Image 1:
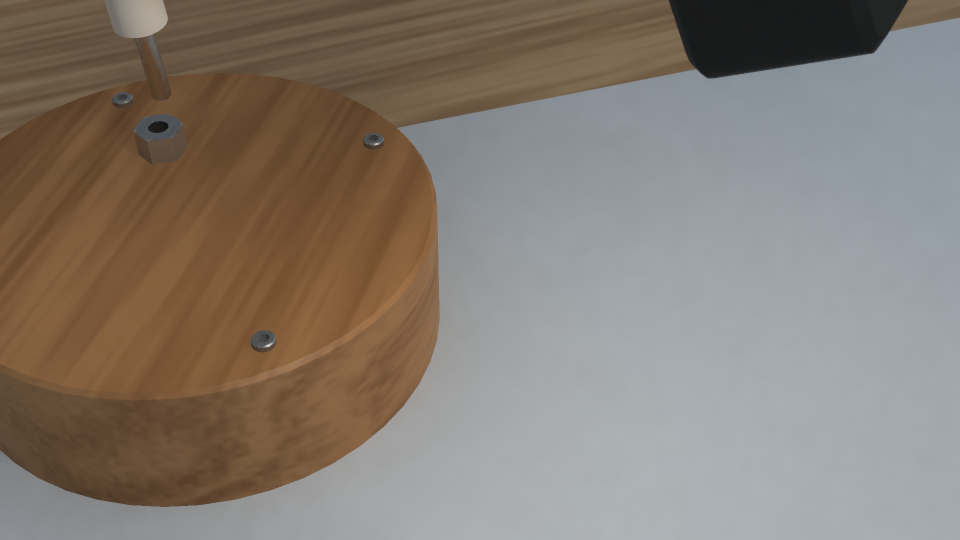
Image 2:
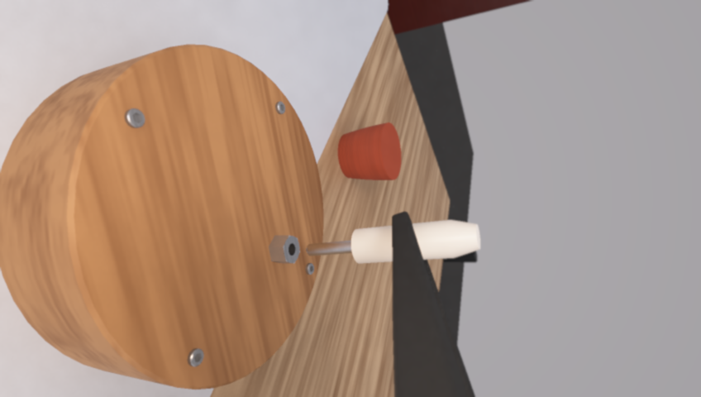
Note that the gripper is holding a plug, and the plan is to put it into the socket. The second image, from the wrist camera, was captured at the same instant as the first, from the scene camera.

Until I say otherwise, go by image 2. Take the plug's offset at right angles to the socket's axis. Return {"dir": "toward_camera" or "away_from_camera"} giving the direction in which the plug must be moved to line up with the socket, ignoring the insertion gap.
{"dir": "away_from_camera"}
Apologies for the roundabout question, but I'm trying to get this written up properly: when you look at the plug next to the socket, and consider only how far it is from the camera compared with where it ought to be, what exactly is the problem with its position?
It's too close to the camera
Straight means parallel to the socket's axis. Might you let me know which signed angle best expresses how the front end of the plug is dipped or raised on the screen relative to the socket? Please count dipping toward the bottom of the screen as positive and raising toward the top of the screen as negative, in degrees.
+4°
